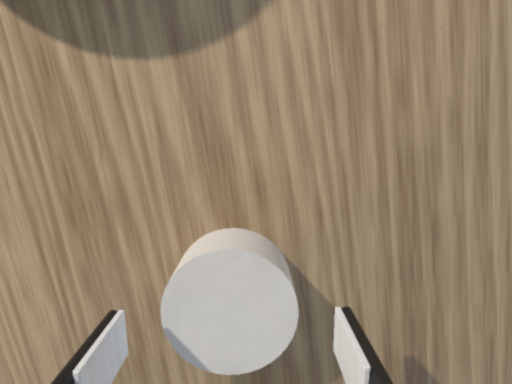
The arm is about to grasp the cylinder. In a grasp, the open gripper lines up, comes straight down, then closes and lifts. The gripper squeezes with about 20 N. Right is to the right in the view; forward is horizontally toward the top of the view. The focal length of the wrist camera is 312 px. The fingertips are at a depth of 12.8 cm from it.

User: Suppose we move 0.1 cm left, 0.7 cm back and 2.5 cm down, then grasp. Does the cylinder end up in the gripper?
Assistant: Yes

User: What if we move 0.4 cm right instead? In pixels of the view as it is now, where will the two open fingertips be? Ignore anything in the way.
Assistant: (137, 331) and (344, 328)

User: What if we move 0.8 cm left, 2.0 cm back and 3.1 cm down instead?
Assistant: (138, 330) and (302, 327)
